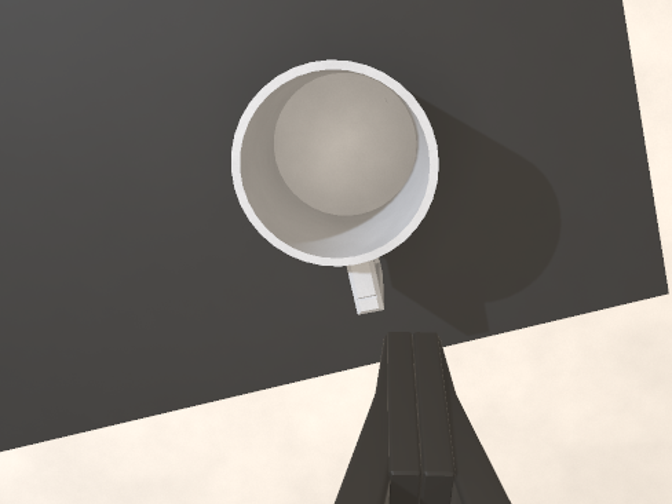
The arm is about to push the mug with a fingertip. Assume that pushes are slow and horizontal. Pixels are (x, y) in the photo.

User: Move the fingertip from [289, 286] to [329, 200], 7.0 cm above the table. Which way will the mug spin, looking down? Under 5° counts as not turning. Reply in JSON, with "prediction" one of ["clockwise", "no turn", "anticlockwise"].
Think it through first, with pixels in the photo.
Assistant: In the photo, it goes mostly up.
The center of mass is at [344, 164]. Projected to the push's height, it's at [339, 176].
The push's line passes through the center of mass.
Pushing up, through the center of mass, slides it with almost no turn.
Answer: {"prediction": "no turn"}
